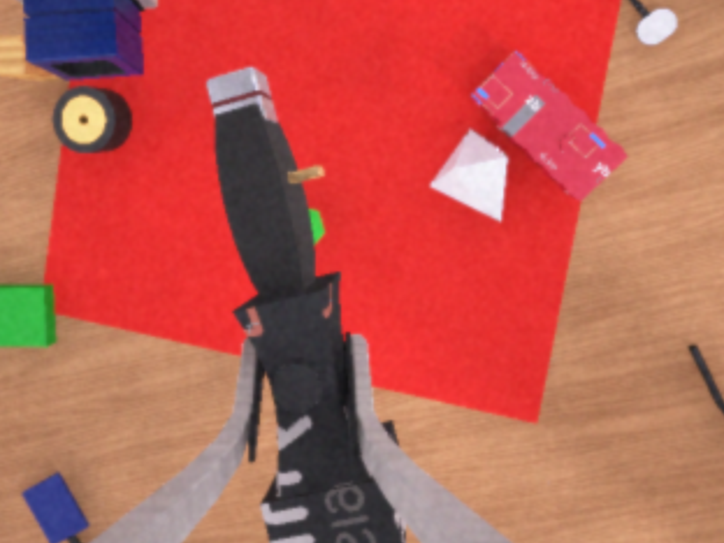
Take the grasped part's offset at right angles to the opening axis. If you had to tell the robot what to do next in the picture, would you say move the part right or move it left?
I'd say move it left.
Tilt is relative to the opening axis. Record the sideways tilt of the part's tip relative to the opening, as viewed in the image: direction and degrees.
Left, 10°
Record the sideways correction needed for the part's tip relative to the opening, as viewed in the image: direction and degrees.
Right, 10°
